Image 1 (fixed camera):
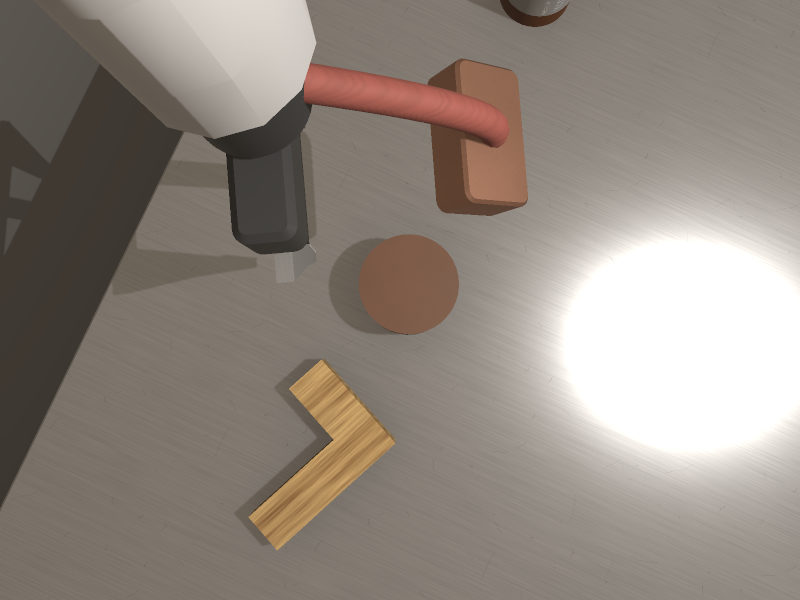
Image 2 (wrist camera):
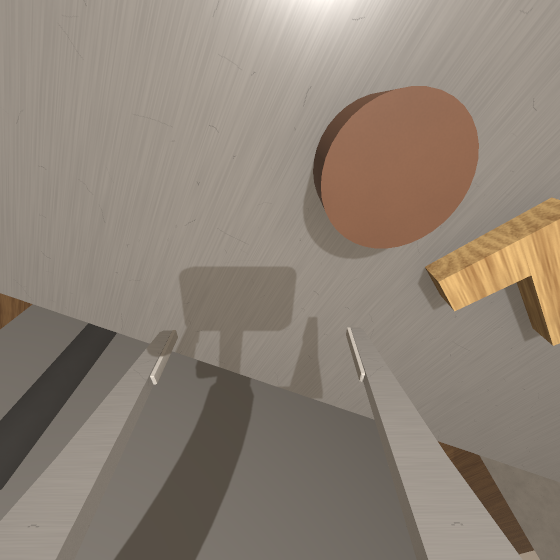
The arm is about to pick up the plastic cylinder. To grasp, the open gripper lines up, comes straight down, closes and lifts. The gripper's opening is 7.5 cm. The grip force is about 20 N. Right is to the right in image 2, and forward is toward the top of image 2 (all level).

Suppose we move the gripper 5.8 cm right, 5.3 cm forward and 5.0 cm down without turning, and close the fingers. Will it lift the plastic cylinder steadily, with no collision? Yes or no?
Yes

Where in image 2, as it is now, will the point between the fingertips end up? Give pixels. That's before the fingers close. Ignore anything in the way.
(381, 181)

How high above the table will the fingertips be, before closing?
1.4 cm

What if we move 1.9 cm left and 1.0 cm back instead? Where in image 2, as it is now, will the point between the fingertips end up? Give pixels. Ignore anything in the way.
(221, 348)

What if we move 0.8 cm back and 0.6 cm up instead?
(261, 355)

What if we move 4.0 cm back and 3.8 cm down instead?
(267, 335)

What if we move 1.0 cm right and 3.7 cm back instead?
(282, 384)

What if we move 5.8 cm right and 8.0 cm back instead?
(361, 428)

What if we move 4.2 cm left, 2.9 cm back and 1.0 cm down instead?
(185, 358)

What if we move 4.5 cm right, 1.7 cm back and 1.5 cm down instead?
(350, 334)

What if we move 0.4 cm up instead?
(260, 337)
